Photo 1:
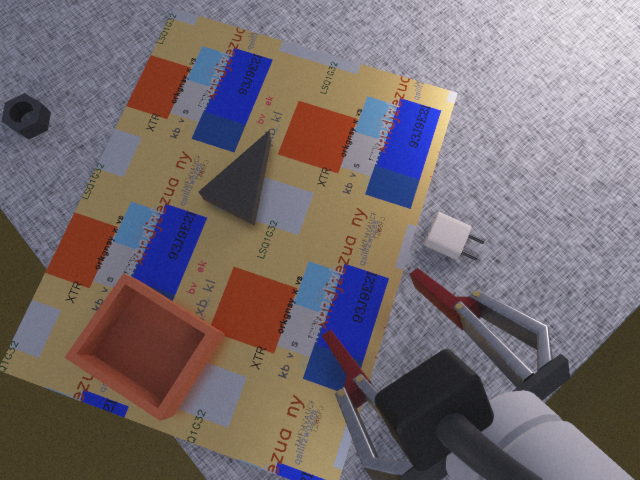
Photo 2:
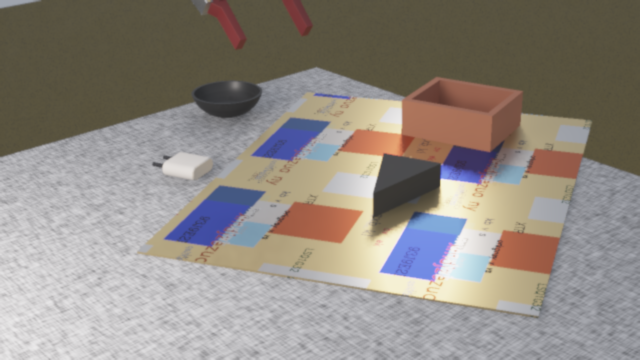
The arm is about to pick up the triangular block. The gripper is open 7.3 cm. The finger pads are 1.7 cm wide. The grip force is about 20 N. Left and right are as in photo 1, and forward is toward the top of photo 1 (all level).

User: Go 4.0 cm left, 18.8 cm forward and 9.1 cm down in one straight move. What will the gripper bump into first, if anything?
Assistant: Nothing
